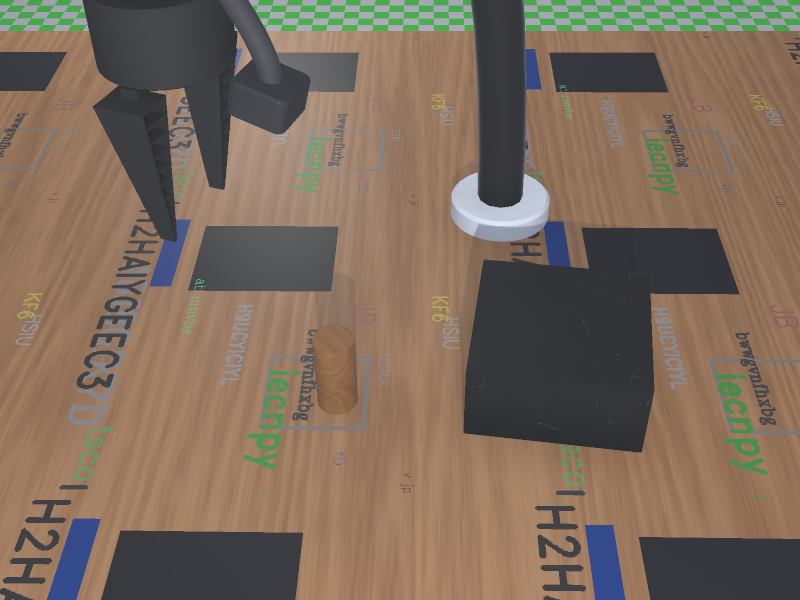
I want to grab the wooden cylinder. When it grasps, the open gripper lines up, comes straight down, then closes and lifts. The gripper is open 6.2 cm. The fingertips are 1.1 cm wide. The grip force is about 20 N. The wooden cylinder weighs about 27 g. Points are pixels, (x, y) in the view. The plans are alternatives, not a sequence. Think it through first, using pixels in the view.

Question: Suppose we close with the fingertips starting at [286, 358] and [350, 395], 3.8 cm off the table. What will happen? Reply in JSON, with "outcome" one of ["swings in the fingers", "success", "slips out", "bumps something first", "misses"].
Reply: Way in: clear.
The fingers overlap it by 2.4 cm from their tips.
They meet a corner or a slope.
That's too steep for friction to hold.
Answer: {"outcome": "slips out"}

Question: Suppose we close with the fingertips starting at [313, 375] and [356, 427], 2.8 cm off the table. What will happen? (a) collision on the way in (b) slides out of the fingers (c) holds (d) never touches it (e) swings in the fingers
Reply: Way in: a finger hits the wooden cylinder at [312, 341].
Answer: a
